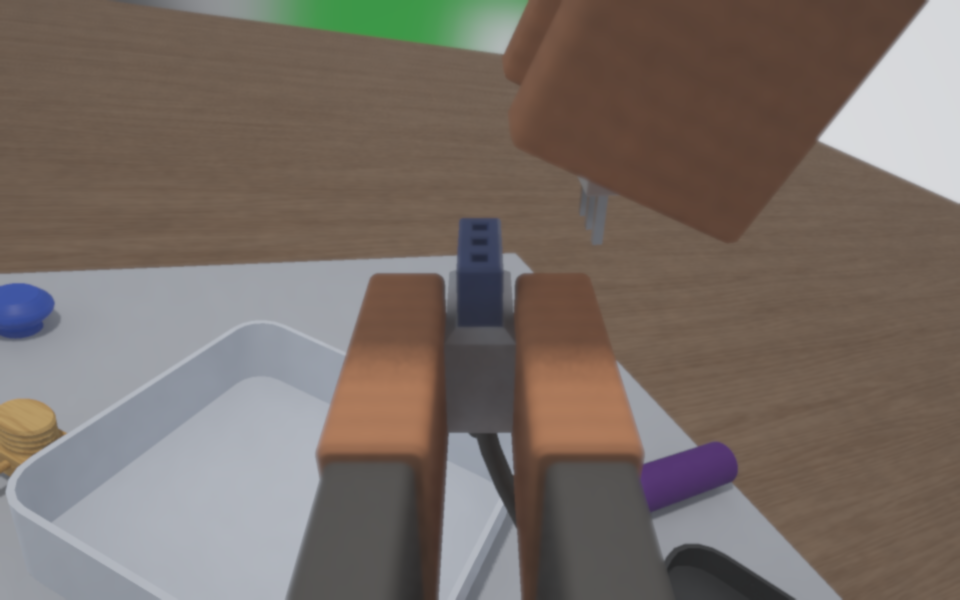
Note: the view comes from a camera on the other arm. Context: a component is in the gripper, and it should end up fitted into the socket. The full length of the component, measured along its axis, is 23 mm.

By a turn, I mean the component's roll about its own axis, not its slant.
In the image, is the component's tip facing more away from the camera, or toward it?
Away

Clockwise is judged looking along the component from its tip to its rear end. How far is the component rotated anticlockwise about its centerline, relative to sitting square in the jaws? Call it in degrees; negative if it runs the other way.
-4

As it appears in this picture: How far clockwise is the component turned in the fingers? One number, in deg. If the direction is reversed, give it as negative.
-4

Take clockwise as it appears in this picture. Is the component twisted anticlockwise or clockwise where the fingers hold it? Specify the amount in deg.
Anticlockwise, 4 degrees
